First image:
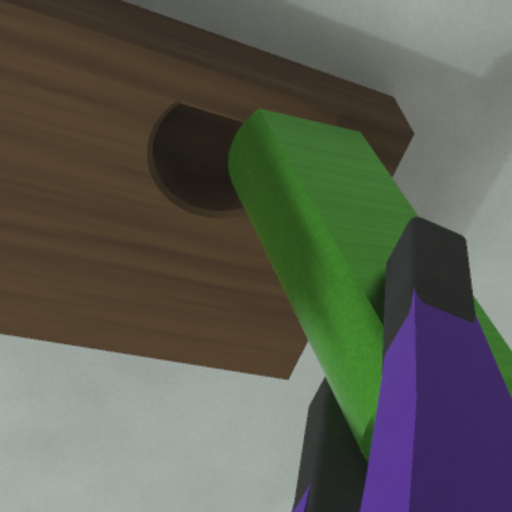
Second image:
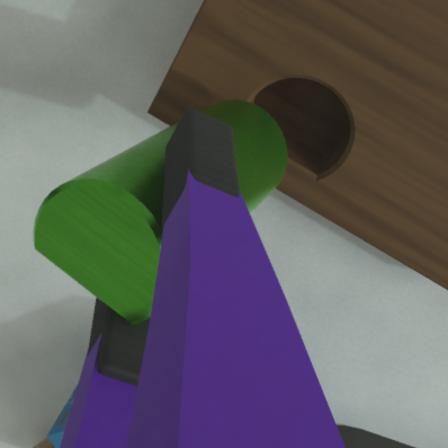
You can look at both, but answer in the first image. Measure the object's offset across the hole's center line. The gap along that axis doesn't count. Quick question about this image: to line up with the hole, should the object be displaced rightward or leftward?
It should be displaced leftward.
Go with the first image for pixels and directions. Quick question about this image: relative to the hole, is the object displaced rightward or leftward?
It's displaced rightward.
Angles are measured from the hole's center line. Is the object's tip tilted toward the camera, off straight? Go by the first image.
Yes.
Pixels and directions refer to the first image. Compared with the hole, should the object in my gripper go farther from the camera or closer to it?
It should go farther from the camera.
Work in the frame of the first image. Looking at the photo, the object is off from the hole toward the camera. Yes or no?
Yes
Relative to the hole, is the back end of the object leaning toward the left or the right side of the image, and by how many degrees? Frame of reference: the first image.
Toward the right side, 8 degrees
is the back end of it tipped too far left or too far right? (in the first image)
right
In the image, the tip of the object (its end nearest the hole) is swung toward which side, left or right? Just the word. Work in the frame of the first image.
left
